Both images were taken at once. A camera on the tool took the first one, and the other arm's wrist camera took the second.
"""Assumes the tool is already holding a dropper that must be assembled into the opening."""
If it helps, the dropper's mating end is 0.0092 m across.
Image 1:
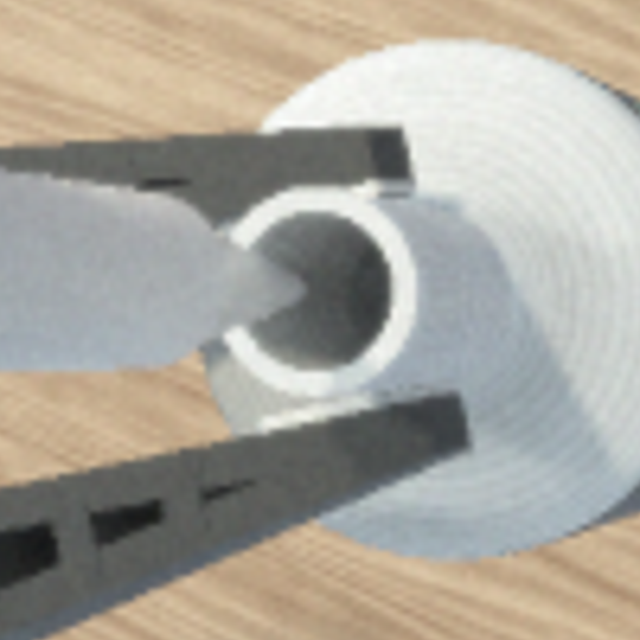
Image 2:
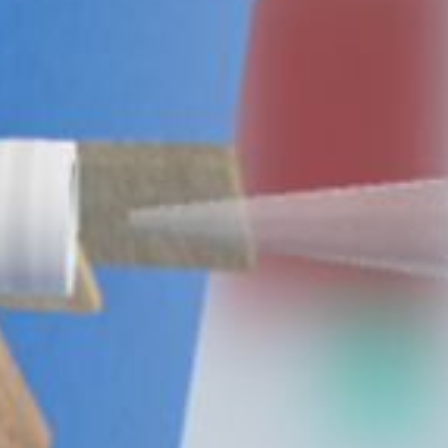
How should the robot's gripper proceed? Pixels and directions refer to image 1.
It's lined up and straight, so guide it straight in.
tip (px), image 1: [292, 290]
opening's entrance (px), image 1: [314, 291]
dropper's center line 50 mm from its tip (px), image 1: [22, 273]
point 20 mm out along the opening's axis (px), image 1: [227, 286]
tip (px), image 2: [128, 220]
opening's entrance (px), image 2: [71, 218]
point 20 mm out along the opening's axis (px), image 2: [289, 223]
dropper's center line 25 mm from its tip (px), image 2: [406, 226]
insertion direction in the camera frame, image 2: [-0.98, -0.02, 0.18]
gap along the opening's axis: 0.53 cm
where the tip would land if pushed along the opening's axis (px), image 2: [71, 218]
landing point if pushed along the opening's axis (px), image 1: [314, 291]
